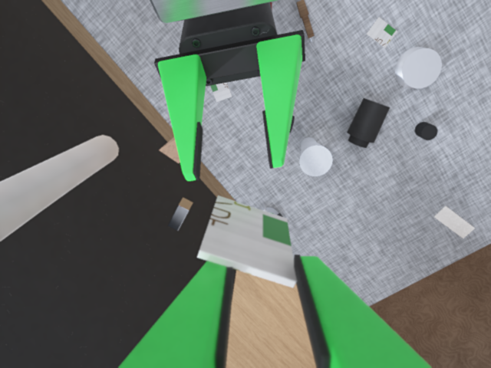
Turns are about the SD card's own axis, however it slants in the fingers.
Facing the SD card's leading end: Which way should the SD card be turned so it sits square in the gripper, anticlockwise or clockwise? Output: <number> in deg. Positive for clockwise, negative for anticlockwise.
19.5
